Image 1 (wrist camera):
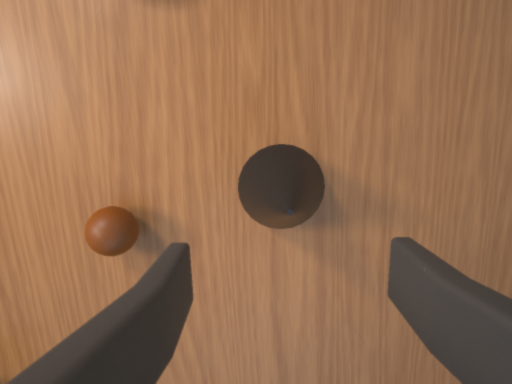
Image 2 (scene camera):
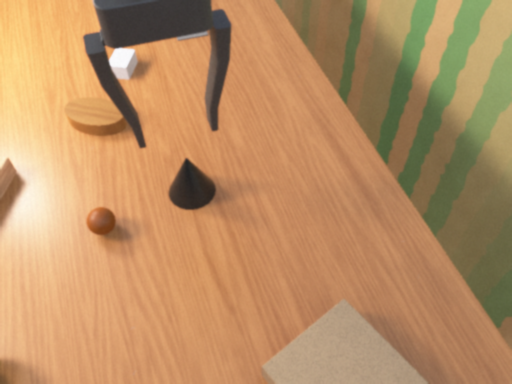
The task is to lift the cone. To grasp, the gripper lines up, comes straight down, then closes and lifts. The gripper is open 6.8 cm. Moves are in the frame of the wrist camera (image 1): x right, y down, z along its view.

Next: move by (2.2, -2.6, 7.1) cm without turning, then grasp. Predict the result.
It's held firmly, and lifts cleanly.

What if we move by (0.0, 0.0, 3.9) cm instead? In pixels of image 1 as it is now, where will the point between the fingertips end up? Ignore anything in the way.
(281, 250)

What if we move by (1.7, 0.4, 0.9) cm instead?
(332, 277)

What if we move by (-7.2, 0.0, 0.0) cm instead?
(81, 270)

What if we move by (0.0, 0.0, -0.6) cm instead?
(291, 275)
